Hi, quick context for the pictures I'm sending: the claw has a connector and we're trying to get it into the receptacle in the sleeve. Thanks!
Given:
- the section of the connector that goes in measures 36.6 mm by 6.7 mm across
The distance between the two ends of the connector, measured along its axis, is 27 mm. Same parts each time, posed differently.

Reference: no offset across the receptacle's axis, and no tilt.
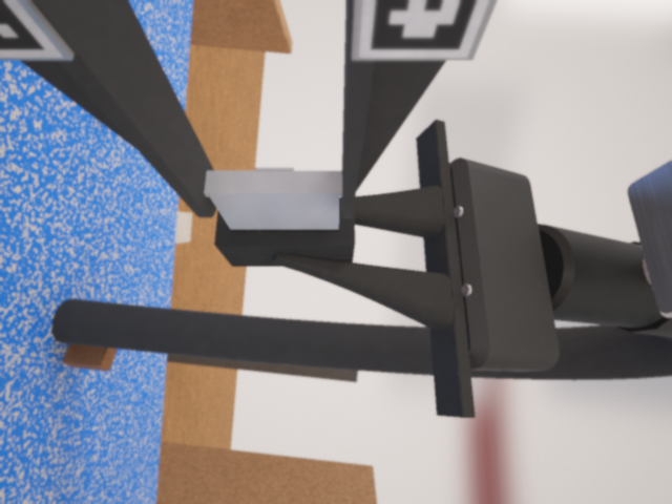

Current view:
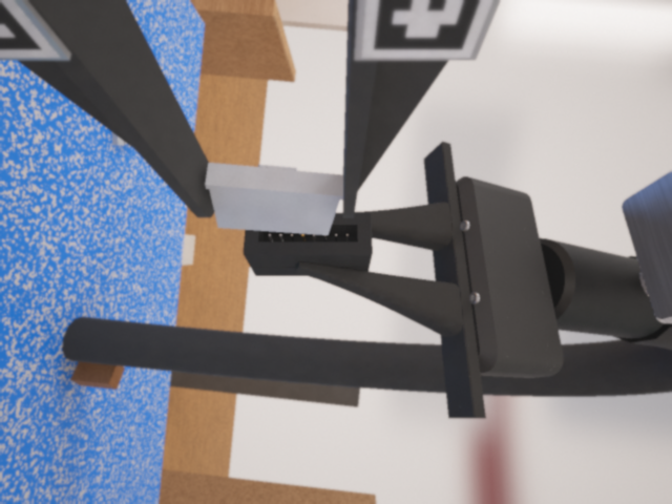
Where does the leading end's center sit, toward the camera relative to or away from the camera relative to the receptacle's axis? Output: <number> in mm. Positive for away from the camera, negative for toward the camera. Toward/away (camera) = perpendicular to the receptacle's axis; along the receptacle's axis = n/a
0
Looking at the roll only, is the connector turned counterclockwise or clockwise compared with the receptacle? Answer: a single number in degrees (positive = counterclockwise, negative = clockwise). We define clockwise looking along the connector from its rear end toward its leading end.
0
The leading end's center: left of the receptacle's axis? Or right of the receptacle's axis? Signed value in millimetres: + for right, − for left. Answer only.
-11
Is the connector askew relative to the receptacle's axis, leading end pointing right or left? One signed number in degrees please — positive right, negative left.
-9
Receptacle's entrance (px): (308,233)

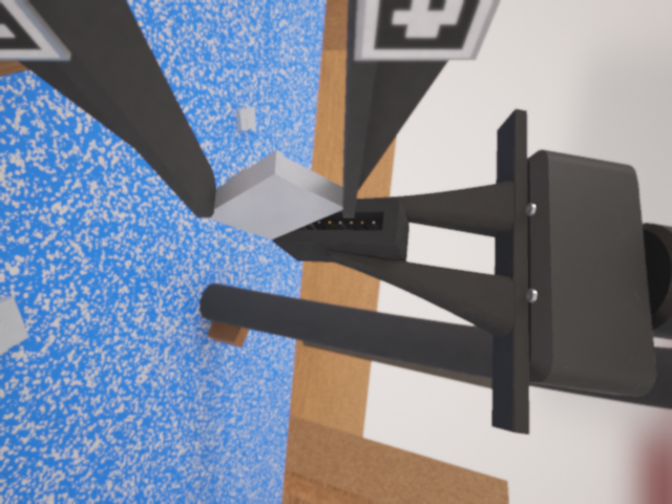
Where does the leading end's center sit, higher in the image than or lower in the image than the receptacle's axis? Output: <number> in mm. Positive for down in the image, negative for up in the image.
5
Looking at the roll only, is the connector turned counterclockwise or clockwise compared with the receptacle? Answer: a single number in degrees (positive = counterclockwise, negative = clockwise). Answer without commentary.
8
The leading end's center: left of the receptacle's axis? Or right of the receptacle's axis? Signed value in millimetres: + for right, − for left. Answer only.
-4
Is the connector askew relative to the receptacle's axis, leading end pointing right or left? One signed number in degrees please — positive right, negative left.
27
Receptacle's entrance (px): (333,220)

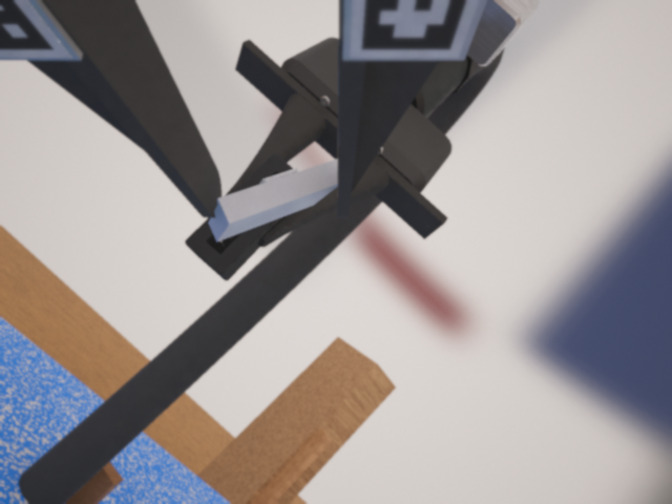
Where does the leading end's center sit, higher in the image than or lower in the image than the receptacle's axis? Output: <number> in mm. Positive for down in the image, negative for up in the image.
4
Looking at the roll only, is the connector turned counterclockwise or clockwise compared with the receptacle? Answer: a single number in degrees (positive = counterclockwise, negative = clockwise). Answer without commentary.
-23
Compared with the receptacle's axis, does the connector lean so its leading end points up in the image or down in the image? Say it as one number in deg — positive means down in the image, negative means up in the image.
1
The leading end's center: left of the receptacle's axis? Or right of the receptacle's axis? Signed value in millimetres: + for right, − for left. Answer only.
5
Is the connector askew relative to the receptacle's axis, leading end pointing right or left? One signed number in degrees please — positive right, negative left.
-14
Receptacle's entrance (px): (249,211)

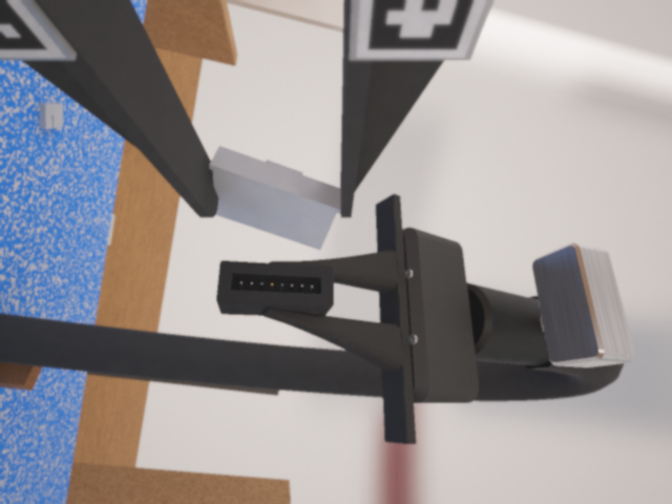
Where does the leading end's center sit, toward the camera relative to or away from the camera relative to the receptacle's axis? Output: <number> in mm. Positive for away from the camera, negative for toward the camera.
9
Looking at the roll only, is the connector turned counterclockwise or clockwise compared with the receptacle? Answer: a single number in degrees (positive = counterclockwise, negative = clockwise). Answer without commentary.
-16
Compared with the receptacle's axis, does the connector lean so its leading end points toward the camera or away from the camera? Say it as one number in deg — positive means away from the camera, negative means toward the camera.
-6
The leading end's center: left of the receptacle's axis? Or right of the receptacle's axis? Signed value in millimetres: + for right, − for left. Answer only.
-5
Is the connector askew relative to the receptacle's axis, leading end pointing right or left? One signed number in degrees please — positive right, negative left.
-2
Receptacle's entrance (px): (277,283)

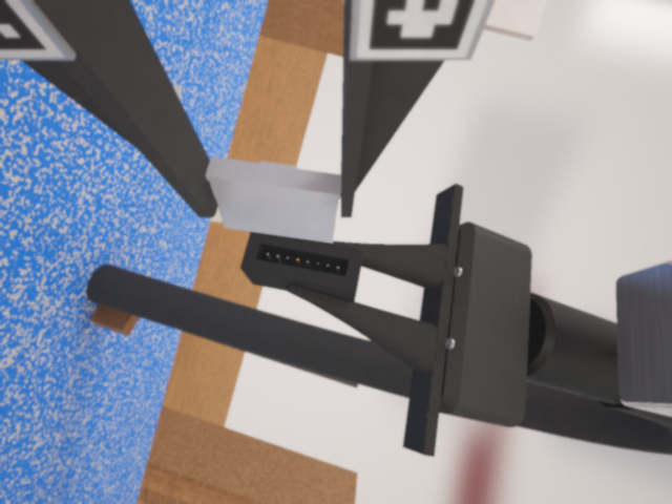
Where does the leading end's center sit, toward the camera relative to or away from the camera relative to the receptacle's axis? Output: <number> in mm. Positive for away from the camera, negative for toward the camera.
3
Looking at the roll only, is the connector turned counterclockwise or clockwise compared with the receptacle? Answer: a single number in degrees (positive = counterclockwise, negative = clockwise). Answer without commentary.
4
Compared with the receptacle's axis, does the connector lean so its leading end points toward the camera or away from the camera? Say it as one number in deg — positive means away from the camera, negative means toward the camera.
-9
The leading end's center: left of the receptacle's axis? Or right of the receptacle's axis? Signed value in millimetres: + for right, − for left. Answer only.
-4
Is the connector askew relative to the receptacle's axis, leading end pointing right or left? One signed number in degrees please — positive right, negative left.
-6
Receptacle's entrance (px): (302,259)

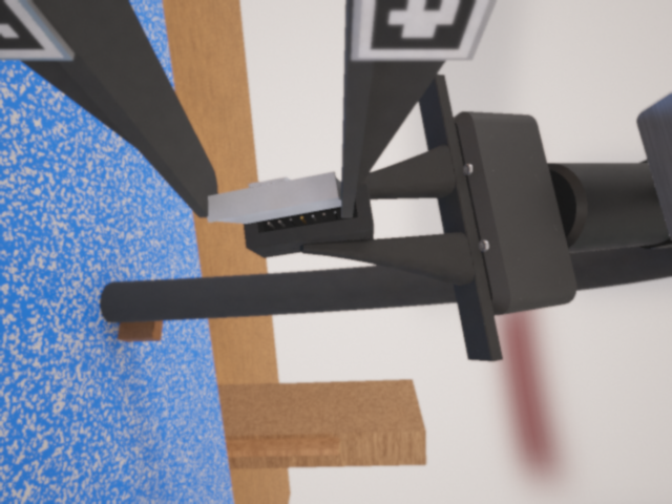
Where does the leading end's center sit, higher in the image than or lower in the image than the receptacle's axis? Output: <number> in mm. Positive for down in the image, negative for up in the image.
-1
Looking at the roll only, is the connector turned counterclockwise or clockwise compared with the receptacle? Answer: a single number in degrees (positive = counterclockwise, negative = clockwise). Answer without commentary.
0
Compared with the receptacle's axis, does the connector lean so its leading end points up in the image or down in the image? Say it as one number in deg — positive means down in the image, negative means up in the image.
-11
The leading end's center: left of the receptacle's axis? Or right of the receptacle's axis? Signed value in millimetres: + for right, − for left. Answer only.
-3
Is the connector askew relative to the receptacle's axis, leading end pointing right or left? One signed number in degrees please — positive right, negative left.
5
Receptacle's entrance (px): (306,215)

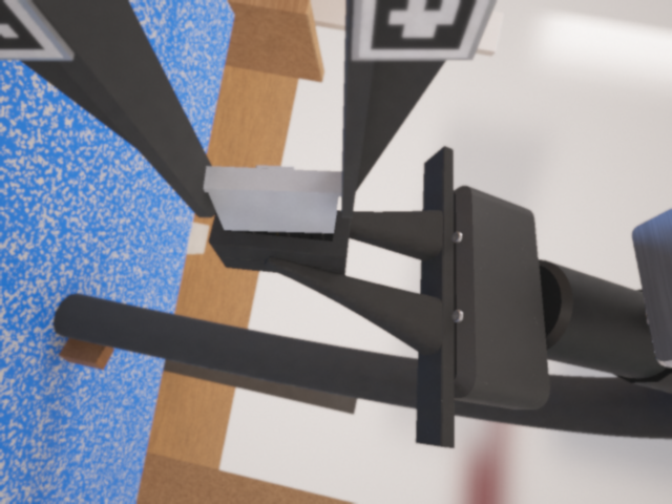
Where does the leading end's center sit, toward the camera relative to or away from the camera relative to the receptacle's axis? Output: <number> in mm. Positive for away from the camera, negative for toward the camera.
0
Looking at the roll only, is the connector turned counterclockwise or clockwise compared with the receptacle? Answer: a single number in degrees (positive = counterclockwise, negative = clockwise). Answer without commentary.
6
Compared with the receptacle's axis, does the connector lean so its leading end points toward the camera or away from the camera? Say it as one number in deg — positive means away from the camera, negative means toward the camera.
1
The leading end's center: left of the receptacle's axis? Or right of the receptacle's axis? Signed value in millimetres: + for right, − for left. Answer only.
0
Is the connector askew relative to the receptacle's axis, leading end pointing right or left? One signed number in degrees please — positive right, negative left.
-3
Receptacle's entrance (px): (280,226)
